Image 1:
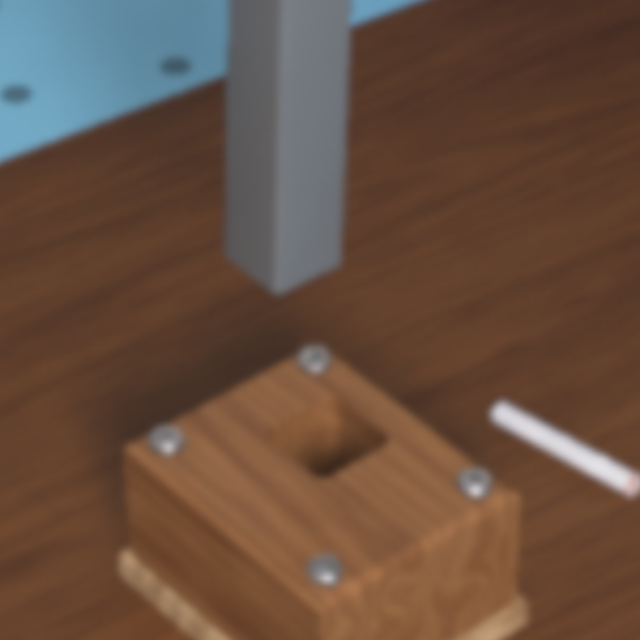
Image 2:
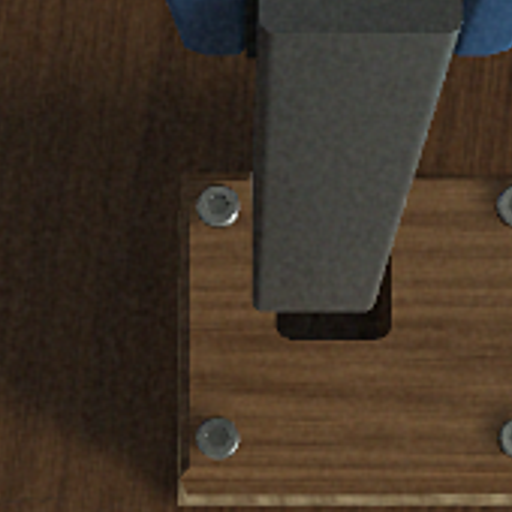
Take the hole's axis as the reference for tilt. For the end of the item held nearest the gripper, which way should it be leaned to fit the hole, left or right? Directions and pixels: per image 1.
left

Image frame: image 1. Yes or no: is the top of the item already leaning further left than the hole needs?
no

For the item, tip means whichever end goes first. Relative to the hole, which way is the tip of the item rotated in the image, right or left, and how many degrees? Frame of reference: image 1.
Left, 2 degrees

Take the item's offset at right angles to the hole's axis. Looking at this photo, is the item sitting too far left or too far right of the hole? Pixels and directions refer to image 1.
It's sitting too far left.

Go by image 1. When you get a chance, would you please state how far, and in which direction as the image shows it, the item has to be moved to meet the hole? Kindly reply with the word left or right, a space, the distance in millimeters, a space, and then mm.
right 7.0 mm

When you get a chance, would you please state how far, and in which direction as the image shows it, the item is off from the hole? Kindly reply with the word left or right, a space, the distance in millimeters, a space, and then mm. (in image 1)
left 7.0 mm

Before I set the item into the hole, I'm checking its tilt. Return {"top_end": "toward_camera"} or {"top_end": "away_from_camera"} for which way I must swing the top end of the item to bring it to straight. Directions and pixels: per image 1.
{"top_end": "toward_camera"}

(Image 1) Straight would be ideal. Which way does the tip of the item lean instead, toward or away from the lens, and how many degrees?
Toward the lens, 2°

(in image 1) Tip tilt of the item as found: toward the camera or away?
As found, the tip is tilted 2° toward the camera.
